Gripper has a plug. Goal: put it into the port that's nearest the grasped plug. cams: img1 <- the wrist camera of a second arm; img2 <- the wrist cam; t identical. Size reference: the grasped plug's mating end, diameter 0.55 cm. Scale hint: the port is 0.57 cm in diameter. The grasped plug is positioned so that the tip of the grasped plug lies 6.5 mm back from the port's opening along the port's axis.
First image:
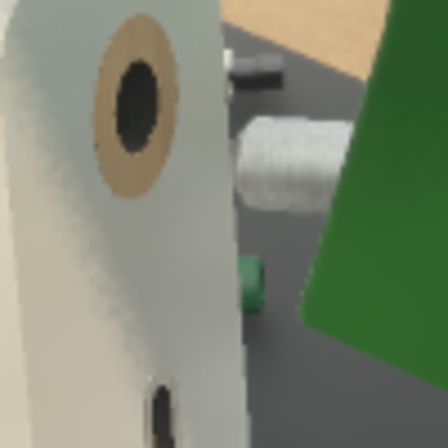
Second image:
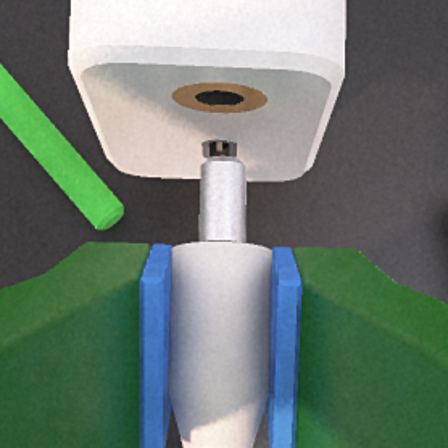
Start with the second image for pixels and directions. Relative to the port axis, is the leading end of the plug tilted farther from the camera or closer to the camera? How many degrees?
1° farther
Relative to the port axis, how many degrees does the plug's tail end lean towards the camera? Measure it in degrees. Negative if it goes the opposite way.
+1
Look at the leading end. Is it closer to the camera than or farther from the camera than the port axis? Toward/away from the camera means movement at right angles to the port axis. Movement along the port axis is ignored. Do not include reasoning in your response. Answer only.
Farther
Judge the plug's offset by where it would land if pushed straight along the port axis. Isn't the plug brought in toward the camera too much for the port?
No
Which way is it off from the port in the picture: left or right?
Right
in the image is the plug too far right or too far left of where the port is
too far right
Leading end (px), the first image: [244, 162]
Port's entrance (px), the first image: [136, 106]
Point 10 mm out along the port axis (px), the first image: [290, 118]
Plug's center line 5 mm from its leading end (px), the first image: [321, 167]
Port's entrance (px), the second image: [219, 98]
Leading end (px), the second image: [223, 160]
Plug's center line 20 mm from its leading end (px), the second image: [220, 327]
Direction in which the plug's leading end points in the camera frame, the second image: [0.02, -0.99, 0.12]
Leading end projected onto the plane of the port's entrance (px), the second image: [225, 106]
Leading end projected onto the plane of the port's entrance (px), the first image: [145, 153]
